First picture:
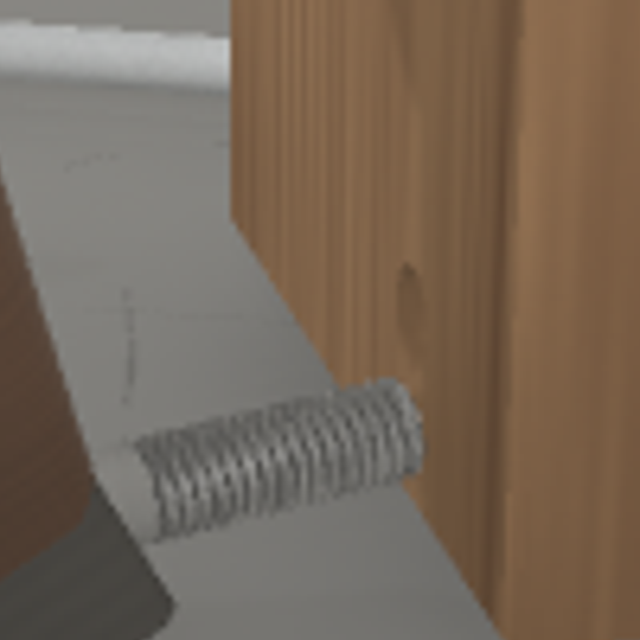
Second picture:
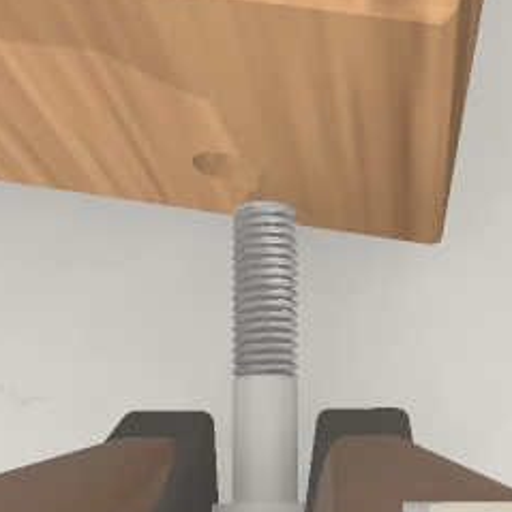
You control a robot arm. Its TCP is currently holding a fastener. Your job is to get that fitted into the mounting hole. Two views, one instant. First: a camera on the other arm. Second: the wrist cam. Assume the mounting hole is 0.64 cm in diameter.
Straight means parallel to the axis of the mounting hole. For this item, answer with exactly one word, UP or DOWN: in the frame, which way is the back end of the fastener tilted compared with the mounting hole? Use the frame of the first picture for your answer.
DOWN
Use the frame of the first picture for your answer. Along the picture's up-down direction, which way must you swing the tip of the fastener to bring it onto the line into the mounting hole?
Downward
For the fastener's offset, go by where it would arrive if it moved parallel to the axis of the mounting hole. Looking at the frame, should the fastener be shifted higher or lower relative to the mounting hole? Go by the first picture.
Higher
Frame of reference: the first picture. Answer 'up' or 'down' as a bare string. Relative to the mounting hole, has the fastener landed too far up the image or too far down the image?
down
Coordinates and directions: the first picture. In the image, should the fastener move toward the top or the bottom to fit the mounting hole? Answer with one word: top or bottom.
top
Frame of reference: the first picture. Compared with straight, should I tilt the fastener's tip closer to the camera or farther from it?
Closer to the camera.
